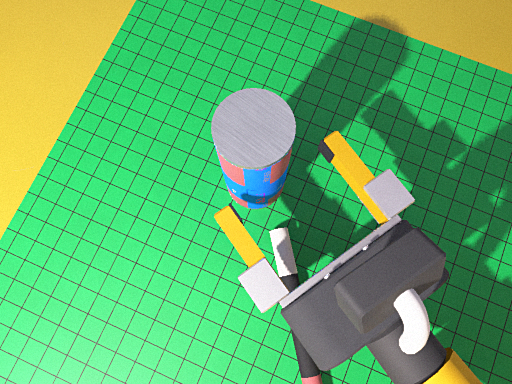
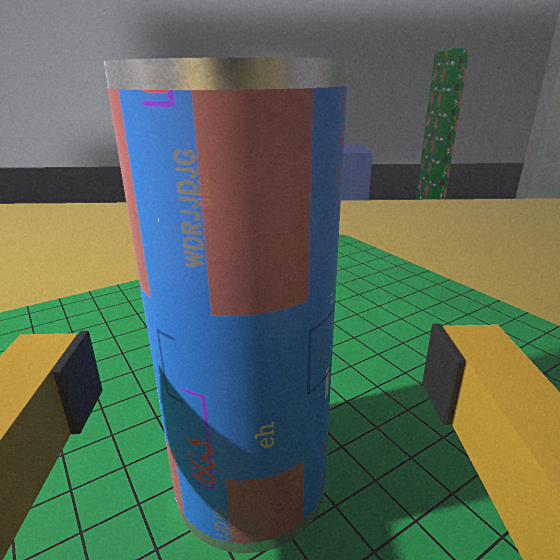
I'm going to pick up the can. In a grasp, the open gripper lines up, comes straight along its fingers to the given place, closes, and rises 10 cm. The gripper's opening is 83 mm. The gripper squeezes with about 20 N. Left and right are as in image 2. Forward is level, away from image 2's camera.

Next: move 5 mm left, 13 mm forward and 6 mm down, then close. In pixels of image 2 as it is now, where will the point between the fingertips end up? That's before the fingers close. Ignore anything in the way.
[245, 346]

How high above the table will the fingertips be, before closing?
61 mm

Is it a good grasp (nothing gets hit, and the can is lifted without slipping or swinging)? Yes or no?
Yes
